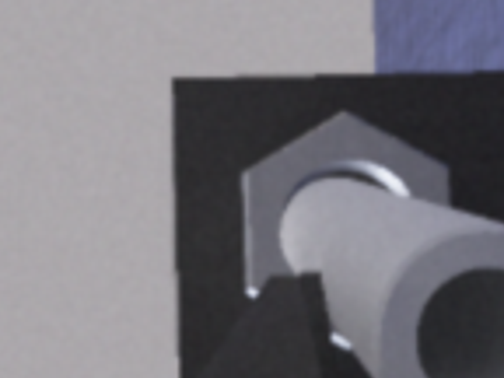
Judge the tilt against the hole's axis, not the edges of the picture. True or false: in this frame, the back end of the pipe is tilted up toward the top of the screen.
False
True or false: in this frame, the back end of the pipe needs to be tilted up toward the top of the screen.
True
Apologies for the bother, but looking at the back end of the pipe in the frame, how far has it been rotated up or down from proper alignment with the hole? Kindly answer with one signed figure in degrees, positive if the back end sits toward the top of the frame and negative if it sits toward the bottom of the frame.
-7.0°
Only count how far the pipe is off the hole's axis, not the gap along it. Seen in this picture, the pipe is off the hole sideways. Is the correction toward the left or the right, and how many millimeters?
Toward the right, 3.2 mm
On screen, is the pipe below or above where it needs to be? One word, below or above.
below
